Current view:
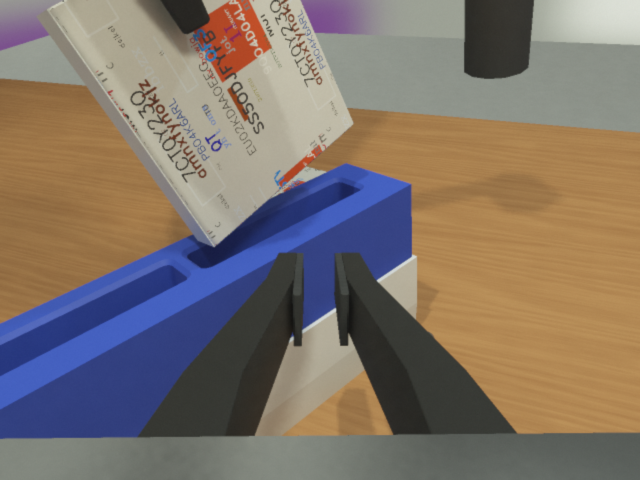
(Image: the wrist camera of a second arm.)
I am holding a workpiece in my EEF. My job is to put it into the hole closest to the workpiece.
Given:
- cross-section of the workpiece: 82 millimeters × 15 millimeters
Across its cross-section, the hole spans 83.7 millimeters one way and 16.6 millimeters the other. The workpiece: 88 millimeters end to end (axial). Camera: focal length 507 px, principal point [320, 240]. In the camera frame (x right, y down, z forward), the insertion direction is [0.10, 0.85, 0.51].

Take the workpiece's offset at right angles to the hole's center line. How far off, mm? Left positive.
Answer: -3 mm

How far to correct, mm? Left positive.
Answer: 3 mm

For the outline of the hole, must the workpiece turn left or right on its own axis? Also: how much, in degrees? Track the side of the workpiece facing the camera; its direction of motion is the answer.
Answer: 1° left

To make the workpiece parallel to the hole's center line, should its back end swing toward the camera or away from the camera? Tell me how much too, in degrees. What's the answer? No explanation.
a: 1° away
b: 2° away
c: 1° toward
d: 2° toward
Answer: b

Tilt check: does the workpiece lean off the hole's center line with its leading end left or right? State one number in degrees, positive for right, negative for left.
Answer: 19

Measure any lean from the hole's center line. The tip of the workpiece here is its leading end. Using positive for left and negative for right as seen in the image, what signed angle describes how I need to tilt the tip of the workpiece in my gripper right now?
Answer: 19°

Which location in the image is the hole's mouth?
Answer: [280, 216]

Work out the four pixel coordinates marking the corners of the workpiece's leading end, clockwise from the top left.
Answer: [197, 239], [333, 123], [354, 123], [215, 246]

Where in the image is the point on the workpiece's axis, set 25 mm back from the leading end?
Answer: [250, 125]

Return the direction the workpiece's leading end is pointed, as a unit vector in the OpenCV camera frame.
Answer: [0.41, 0.74, 0.53]

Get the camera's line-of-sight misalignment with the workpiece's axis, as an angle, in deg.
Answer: 66

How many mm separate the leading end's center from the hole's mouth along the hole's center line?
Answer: 17 mm

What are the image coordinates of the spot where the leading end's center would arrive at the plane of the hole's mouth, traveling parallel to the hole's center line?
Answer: [286, 214]
